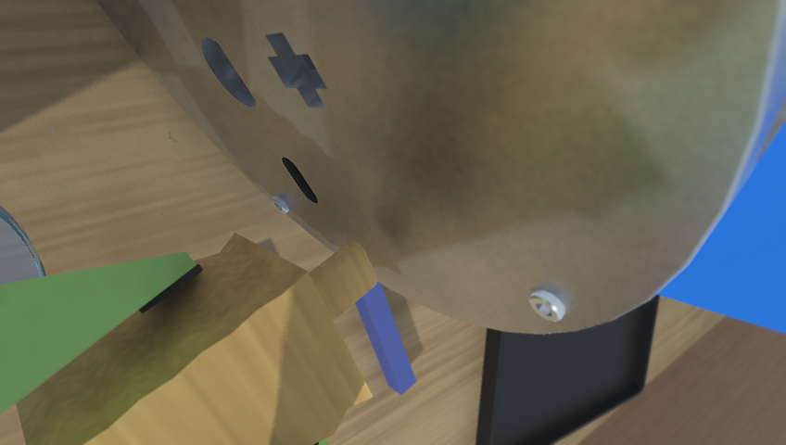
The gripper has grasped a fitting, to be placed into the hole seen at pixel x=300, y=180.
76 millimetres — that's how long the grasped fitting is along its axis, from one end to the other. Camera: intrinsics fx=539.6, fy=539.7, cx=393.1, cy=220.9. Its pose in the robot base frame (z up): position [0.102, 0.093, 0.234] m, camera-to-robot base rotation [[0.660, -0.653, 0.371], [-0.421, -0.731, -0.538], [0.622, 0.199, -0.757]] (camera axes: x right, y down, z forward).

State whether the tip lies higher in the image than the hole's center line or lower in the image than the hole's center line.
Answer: Lower
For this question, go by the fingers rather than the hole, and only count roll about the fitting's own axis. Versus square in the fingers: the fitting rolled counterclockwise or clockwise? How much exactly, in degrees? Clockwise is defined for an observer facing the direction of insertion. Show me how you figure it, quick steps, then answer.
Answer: Across its tip, its midline runs from x=355, y=241 to x=373, y=281
Square in the fingers, that would run from x=350, y=240 to x=379, y=283
So it's rolled about 24° clockwise
Answer: Clockwise, 24°
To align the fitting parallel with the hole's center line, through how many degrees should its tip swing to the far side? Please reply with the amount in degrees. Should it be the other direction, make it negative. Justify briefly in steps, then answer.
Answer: If it were straight, the fitting would be seen about 73° from end-on
It's seen about 68° from end-on
Its tail end leans 73 - 68 = 5° to the near side, so its tip points to the far side
Answer: -5
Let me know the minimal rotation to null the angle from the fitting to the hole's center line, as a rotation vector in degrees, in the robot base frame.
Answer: [0, -1, 8]
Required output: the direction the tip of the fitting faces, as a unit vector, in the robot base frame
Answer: [0.99, -0.13, -0.01]
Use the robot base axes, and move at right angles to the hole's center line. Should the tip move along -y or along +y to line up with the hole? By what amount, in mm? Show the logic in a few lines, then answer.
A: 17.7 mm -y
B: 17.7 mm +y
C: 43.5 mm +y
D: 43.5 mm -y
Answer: Move toward the bottom of the picture ≈ -27.8 mm, along [0.00, -0.86, 0.51]
Move to the far side ≈ 12.2 mm, along [0.00, -0.51, -0.86]
y: -27.8 × -0.86 + 12.2 × -0.51 = 17.7 mm
Answer: B
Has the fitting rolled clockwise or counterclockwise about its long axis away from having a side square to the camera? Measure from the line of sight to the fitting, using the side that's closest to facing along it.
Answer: Clockwise
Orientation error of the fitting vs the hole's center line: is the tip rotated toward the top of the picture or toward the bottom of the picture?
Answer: Down
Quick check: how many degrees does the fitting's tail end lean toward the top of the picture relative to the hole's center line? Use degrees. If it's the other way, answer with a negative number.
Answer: 6
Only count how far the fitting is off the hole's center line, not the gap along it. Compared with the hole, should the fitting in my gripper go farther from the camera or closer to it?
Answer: It should go farther from the camera.
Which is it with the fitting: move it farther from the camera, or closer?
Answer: Move it farther from the camera, 12.2 mm.
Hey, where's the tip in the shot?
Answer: x=365, y=262
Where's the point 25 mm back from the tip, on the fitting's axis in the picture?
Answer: x=288, y=323
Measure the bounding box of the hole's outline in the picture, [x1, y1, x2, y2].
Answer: [284, 159, 315, 201]
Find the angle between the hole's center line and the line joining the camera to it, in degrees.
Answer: 73°
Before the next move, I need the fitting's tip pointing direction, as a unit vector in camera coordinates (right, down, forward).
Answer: [0.70, -0.55, 0.45]
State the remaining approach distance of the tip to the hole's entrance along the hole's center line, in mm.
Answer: 6.1 mm
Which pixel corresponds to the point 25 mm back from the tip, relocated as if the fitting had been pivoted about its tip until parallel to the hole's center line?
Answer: x=294, y=332
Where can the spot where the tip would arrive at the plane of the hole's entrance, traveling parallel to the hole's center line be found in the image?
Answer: x=380, y=246
